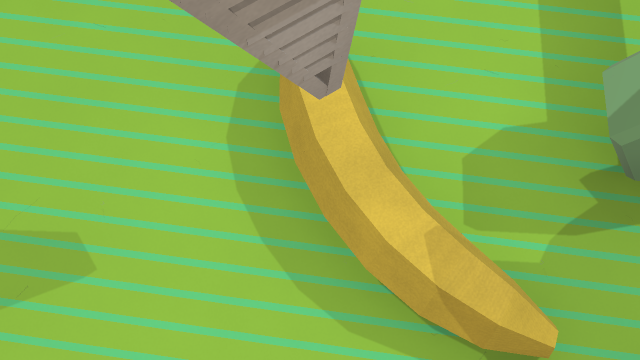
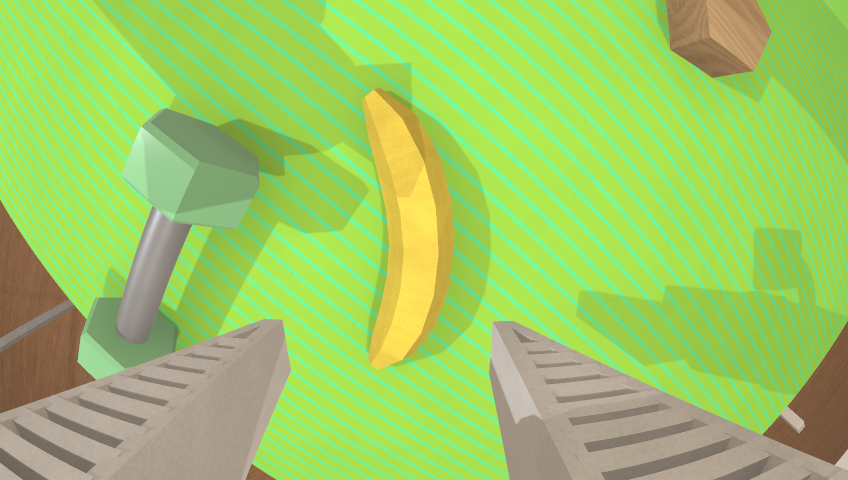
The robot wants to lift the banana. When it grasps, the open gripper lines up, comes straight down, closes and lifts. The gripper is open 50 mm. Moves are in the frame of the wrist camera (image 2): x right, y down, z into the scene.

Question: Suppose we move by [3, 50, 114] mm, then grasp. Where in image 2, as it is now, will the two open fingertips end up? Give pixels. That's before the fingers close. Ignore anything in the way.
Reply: [368, 377] and [458, 378]

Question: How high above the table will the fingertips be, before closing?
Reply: 18 mm

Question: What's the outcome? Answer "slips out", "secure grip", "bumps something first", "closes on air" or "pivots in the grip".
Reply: closes on air

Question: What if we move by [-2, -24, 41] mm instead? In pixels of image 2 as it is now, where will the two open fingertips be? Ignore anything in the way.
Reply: [318, 246] and [464, 245]

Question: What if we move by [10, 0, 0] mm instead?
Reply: [325, 348] and [531, 346]
